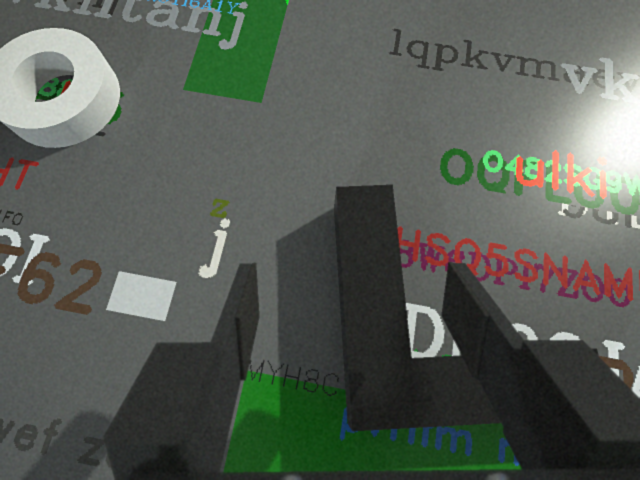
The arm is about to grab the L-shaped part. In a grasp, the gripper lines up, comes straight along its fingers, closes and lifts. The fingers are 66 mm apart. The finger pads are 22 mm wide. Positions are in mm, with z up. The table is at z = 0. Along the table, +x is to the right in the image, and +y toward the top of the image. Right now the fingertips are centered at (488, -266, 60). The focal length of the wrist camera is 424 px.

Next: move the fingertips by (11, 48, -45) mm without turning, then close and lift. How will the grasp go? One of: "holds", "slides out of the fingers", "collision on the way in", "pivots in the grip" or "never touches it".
holds

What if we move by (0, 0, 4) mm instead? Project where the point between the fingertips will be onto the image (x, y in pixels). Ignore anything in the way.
(352, 288)

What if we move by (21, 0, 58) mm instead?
(465, 240)

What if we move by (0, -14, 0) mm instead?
(352, 331)
